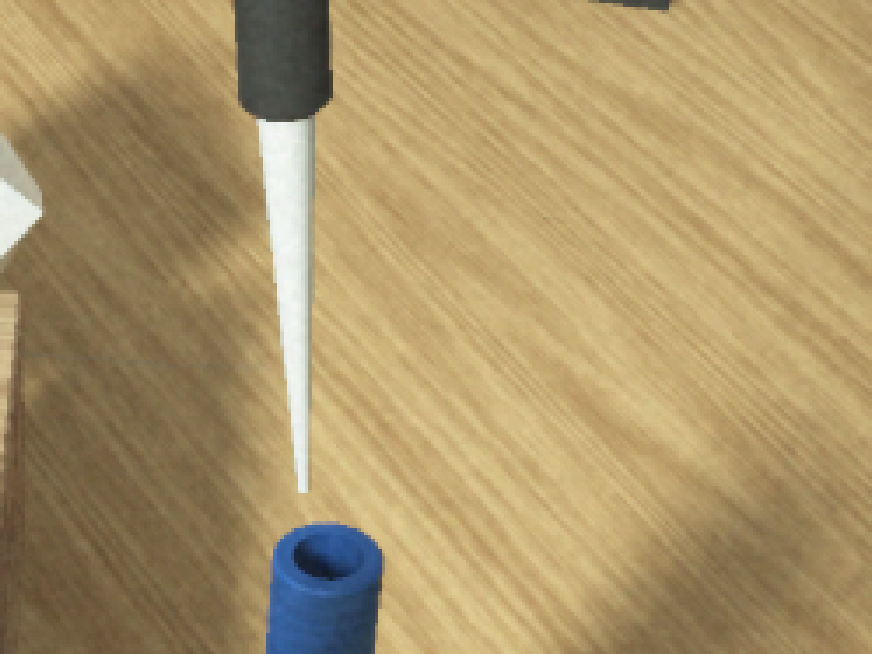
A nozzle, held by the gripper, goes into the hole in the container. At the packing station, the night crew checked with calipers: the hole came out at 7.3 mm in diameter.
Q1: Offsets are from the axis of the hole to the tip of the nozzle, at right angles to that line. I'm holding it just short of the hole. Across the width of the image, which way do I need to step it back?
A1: To the right.
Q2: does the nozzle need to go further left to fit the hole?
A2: no
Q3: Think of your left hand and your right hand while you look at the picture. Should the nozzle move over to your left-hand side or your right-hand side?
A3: It should move over to the right-hand side.
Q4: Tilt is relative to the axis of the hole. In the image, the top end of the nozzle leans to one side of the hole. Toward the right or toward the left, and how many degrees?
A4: Toward the left, 6°
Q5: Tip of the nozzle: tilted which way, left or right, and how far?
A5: 6° to the right
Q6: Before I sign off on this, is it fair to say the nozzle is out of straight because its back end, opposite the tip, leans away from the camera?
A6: Yes
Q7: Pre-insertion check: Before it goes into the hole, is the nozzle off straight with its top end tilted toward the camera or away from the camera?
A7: Its top end is tilted 6° away from the camera.
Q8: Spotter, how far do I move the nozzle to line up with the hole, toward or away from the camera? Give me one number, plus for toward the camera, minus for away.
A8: +5.4 mm
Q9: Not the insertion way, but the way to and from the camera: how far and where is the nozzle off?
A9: 5.4 mm too far from the camera
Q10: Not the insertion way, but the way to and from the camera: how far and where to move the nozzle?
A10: 5.4 mm closer to the camera
